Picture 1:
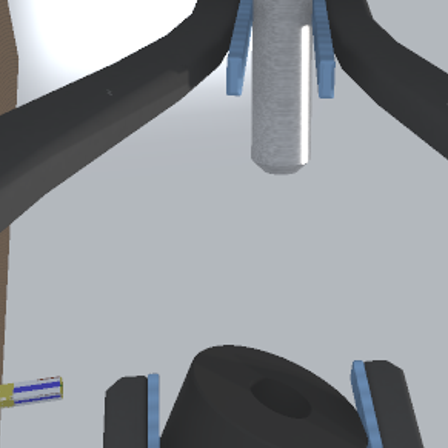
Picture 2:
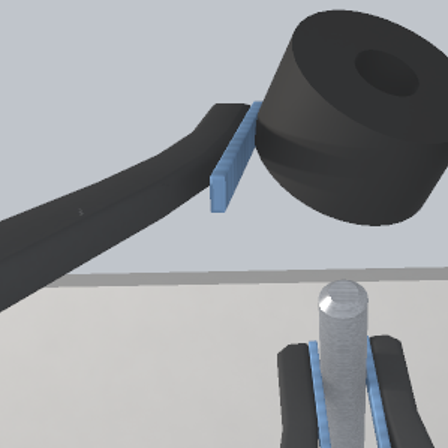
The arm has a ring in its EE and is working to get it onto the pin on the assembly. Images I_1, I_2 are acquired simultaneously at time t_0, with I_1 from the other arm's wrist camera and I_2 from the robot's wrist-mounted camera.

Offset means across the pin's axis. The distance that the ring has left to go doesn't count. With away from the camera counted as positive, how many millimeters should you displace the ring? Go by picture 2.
1.9 mm
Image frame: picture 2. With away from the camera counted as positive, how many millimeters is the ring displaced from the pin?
-1.9 mm
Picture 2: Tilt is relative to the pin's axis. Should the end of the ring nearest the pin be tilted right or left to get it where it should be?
right
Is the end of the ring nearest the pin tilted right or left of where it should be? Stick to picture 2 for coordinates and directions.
left
